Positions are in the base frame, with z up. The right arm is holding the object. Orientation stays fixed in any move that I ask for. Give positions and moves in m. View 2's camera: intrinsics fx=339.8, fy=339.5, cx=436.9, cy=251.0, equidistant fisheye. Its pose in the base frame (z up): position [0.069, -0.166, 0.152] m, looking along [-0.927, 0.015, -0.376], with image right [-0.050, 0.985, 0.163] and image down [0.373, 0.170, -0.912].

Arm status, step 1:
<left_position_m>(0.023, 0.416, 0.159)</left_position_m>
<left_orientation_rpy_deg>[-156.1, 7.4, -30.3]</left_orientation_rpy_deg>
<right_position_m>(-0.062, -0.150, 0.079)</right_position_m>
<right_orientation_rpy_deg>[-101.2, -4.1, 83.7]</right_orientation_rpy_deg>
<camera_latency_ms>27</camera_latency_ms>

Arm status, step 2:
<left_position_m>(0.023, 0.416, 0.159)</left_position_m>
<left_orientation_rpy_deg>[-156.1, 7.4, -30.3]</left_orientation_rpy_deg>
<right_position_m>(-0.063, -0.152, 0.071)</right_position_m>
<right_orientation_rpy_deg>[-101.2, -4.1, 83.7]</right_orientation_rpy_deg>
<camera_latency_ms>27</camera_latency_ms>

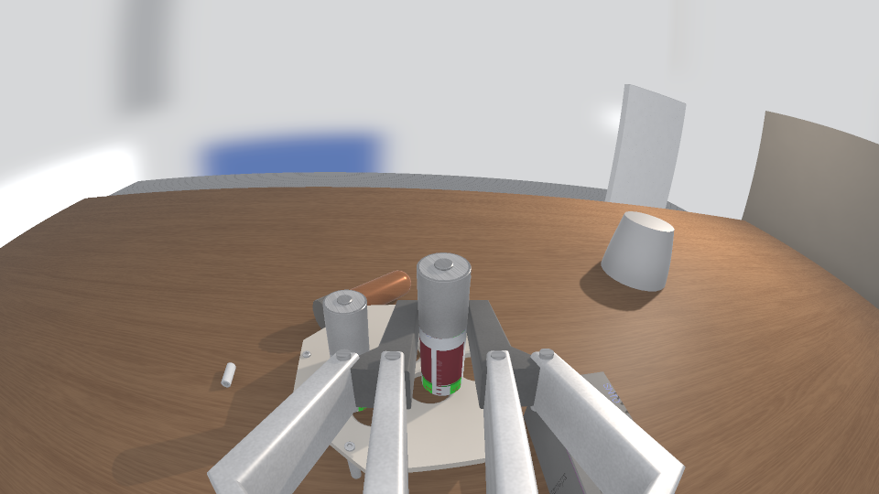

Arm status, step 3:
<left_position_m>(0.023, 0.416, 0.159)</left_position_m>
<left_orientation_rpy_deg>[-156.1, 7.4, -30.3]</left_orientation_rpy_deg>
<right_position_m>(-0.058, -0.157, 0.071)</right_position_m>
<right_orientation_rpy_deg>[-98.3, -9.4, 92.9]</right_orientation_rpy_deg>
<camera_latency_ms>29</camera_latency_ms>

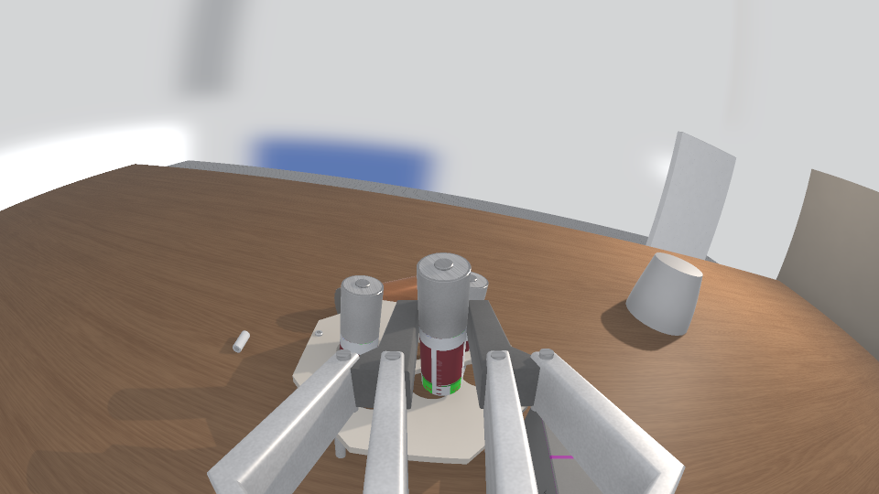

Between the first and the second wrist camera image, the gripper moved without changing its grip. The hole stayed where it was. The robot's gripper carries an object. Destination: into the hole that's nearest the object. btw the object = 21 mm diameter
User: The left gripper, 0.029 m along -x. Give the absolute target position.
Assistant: (-0.006, 0.416, 0.159)
